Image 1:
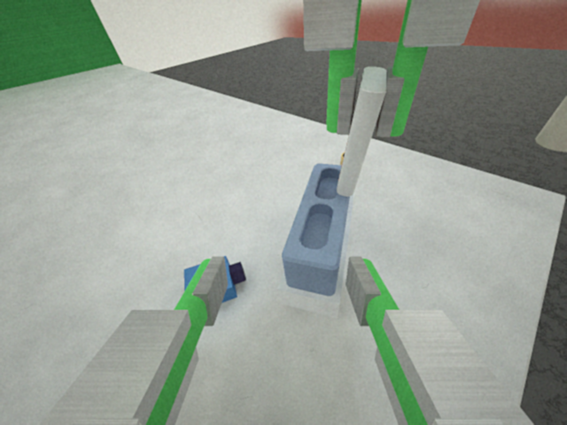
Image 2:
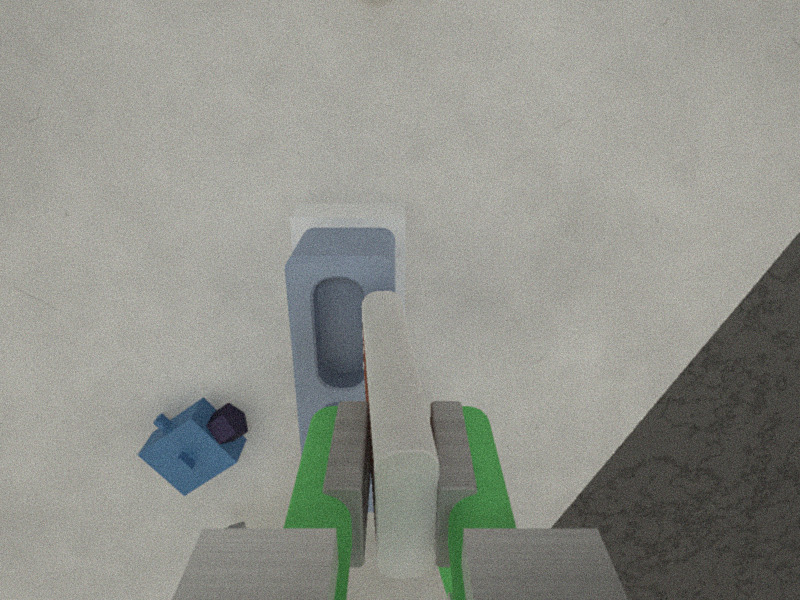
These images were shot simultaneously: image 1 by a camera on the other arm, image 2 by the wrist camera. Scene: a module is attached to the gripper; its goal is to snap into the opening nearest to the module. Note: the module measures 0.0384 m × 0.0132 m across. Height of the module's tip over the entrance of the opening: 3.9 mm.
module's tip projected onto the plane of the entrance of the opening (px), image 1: (346, 183)
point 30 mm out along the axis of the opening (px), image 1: (330, 149)
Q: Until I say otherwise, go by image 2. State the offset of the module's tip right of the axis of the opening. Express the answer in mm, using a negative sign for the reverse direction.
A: 14.5
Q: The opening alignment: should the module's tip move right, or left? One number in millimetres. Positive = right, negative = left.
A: -14.5
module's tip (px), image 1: (347, 180)
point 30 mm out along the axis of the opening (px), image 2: (329, 382)
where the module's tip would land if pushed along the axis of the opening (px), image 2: (382, 336)
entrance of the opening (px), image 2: (340, 336)
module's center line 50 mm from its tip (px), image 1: (363, 120)
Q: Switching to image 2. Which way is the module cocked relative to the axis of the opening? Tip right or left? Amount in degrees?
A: left, 6.2 deg
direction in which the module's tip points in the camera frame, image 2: [-0.10, -0.44, 0.89]
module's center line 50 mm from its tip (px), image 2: (396, 442)
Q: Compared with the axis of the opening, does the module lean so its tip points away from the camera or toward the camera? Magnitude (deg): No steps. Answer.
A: toward, 2.4 deg
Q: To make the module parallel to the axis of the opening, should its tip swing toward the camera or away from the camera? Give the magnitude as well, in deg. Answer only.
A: away, 2.4 deg
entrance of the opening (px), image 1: (328, 181)
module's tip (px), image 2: (382, 341)
